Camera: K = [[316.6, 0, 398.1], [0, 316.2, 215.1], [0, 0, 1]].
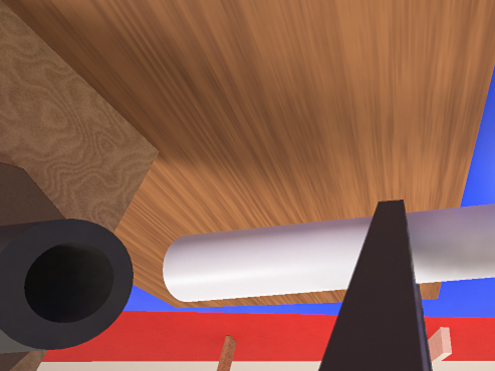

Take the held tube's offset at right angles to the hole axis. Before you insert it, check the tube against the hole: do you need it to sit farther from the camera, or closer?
Closer
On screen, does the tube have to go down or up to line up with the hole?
Down
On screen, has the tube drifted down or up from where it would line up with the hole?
Up
